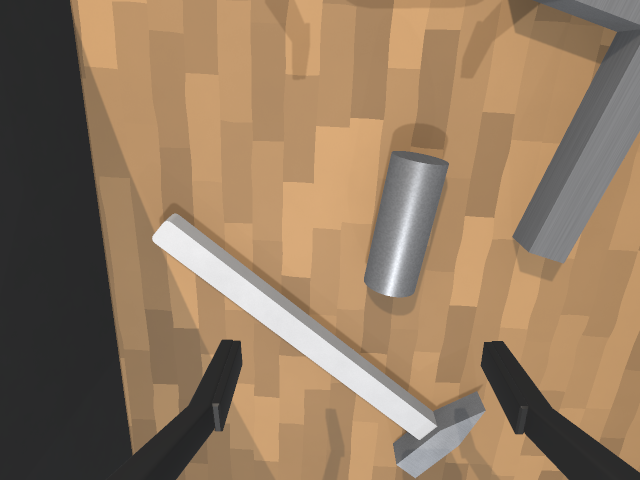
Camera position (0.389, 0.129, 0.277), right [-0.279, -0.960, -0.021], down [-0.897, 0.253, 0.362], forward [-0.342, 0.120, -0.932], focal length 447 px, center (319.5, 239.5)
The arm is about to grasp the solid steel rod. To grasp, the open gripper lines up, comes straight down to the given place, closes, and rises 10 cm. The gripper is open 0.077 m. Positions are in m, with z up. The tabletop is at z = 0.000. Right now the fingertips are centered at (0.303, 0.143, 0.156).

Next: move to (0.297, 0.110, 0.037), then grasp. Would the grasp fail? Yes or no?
Yes

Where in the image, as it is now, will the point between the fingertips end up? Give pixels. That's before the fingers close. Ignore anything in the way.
(406, 222)

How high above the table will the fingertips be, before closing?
0.037 m

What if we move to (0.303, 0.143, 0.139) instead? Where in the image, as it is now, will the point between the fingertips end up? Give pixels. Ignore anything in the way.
(358, 323)
